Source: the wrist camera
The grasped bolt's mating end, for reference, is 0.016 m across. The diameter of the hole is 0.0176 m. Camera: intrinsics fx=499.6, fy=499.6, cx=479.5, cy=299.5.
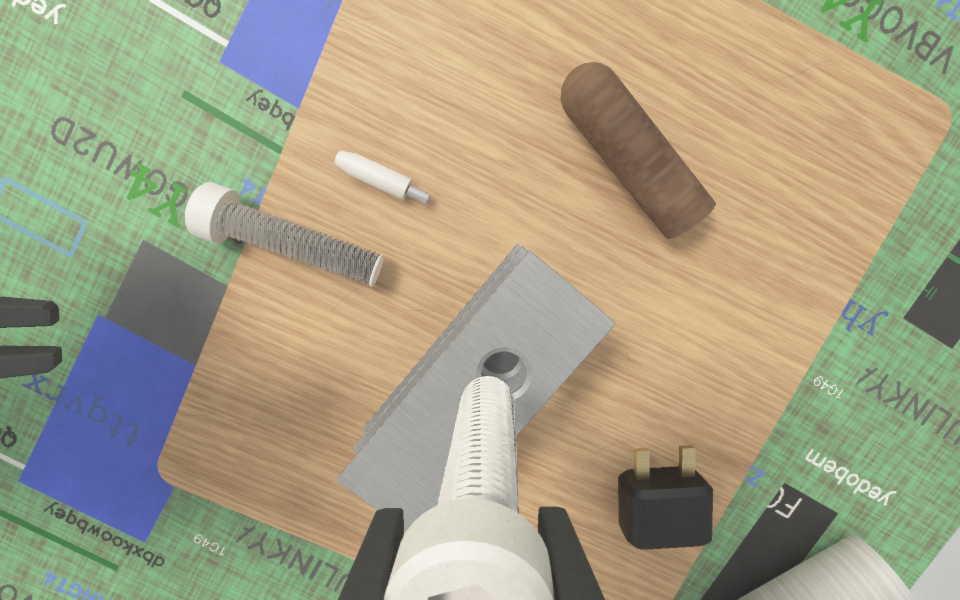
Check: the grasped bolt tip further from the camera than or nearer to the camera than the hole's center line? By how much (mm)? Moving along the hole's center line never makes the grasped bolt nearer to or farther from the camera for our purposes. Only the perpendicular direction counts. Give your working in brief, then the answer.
Tip at (487, 400), hole at (504, 374)
Gap along the axis ≈ 42.1 mm
Pushed straight in, it lands at (484, 361)
Its miss has a component of 16.7 px nearer to the camera
Scale that way ≈ 2.52 px/mm
Offset = 16.7 / 2.52 = 6.6 mm
Final answer: 6.6 mm nearer

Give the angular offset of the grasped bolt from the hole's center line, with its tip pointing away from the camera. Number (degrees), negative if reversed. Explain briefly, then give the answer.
Tip at (487, 400)
50 mm back along its center line: (479, 496)
If it were straight, that would be at (496, 488)
The difference has a component of 5.5 px further from the camera
At about 4.63 px/mm, that's 5.5 / 4.63 = 1.2 mm
Its back end leans asin(1.2 / 50) = 1° that way, so its tip points nearer to the camera
Final answer: -1

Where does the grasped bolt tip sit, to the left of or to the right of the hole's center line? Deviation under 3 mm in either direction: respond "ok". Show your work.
Tip at (487, 400), hole at (504, 374)
Gap along the axis ≈ 42.1 mm
Pushed straight in, it lands at (484, 361)
Its miss has a component of 17.6 px to the left
Scale that way ≈ 2.61 px/mm
Offset = 17.6 / 2.61 = 6.7 mm
Final answer: left

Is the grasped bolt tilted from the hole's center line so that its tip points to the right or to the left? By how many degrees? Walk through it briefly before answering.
Tip at (487, 400)
50 mm back along its center line: (479, 496)
If it were straight, that would be at (496, 488)
The difference has a component of 18.4 px to the left
At about 4.99 px/mm, that's 18.4 / 4.99 = 3.7 mm
Its back end leans asin(3.7 / 50) = 4° that way, so its tip points to the right
Final answer: 4 deg right

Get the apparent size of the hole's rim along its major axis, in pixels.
46

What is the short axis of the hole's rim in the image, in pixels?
44

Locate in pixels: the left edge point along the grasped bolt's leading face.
(464, 403)

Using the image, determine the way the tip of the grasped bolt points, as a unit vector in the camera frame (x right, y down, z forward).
[0.05, -0.19, 0.98]

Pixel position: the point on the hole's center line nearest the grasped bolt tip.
(513, 417)
